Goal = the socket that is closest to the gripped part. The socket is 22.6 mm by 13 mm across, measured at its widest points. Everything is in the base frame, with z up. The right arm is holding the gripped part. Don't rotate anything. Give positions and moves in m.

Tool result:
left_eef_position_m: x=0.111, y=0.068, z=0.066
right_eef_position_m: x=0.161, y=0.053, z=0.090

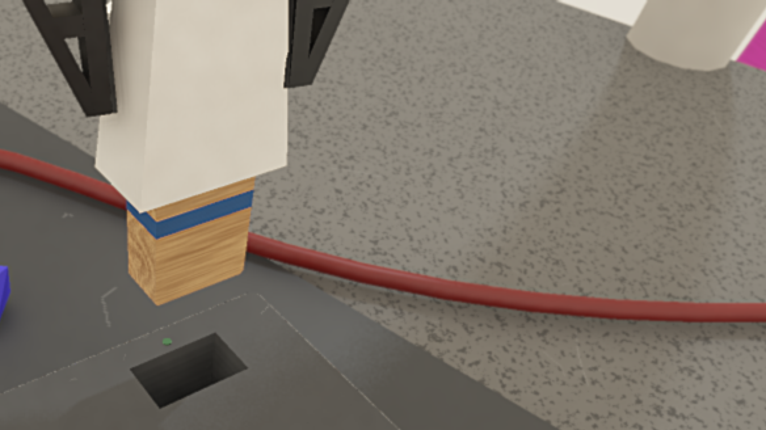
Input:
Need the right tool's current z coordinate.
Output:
0.090 m
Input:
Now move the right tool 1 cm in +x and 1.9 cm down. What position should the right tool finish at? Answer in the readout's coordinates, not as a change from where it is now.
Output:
x=0.171, y=0.053, z=0.071
